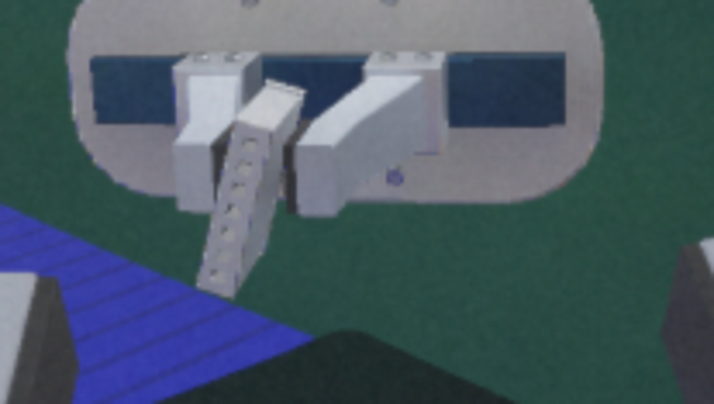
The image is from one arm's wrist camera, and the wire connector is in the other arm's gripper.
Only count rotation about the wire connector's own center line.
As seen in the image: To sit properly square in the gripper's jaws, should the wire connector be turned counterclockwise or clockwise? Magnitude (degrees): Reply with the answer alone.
Counterclockwise, 17 degrees
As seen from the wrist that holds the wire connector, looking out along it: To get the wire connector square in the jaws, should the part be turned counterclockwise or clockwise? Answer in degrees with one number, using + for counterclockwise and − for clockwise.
-17
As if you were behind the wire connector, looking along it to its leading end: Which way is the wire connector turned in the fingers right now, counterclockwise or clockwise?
Counterclockwise
